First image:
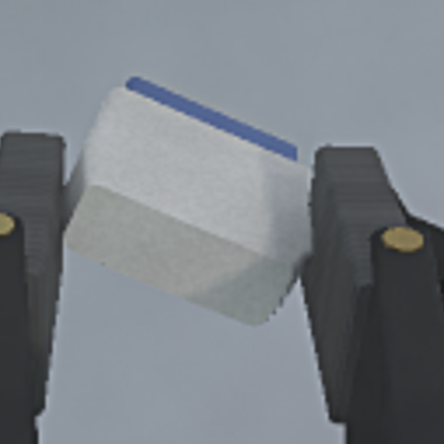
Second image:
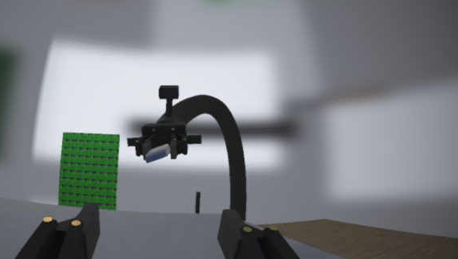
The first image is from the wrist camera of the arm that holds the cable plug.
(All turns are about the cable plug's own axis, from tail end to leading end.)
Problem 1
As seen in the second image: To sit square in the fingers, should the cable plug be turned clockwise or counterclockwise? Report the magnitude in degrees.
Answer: clockwise, 20°
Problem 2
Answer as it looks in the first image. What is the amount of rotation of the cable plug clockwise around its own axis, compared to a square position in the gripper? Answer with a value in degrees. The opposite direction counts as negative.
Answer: 20
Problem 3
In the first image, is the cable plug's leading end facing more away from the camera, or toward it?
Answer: away
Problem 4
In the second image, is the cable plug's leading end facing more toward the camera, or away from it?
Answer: toward
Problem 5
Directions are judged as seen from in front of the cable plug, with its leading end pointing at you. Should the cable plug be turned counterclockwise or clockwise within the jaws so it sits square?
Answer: clockwise
